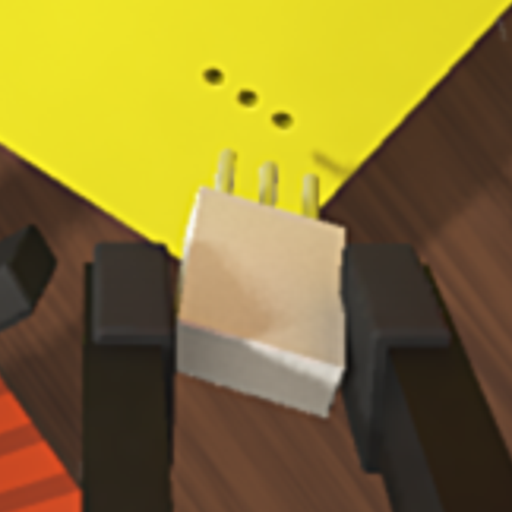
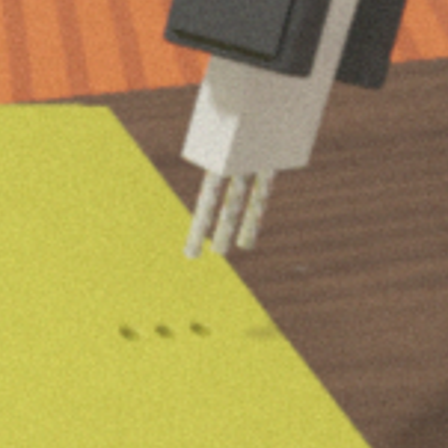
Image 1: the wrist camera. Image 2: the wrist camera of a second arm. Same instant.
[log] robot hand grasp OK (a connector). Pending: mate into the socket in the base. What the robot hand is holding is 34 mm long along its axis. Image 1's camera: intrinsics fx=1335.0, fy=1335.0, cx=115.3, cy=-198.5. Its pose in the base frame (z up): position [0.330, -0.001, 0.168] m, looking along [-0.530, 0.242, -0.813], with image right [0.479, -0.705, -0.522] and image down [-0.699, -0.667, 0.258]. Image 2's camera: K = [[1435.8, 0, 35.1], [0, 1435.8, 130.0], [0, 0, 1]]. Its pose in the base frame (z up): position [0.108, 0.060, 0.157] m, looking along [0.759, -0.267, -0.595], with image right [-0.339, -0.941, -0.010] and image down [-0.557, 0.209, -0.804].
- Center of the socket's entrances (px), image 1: (248, 100)
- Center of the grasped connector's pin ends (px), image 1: (269, 168)
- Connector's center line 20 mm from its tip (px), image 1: (260, 277)
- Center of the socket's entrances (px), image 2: (166, 330)
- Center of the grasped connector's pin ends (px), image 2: (219, 250)
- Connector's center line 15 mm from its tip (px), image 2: (252, 135)
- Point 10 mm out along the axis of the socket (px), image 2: (191, 265)
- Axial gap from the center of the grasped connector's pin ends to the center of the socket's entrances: 10.8 mm
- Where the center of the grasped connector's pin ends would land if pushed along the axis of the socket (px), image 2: (191, 318)
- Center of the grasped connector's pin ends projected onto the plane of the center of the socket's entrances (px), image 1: (286, 111)
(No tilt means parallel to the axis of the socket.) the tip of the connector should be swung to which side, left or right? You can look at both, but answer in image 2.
left
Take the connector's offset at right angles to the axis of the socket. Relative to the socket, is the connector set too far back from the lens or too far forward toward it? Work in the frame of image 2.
Too far back from the lens, 4.4 mm.
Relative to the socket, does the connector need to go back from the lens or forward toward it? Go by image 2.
Forward toward the lens, 4.4 mm.
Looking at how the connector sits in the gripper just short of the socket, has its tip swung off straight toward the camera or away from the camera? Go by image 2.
Its tip has swung 11° toward the camera.
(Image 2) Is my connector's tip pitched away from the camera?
No.
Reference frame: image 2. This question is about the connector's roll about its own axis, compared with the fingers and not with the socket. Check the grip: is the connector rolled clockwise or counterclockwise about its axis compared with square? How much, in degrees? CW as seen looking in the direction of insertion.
12° clockwise
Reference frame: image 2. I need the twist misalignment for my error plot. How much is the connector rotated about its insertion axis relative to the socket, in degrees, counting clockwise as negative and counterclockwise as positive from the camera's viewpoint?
17°
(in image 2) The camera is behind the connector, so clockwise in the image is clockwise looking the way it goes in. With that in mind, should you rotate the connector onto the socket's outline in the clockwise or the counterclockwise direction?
Rotate it in the clockwise direction.
